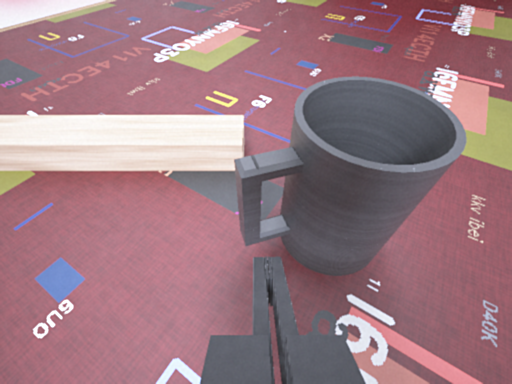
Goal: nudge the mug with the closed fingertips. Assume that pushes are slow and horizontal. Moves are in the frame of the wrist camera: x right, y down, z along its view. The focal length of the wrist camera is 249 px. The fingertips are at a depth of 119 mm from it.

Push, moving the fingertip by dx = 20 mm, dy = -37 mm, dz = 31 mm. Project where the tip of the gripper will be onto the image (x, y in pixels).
[298, 192]

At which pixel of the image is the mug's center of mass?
[332, 194]

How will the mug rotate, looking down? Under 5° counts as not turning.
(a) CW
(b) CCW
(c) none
a
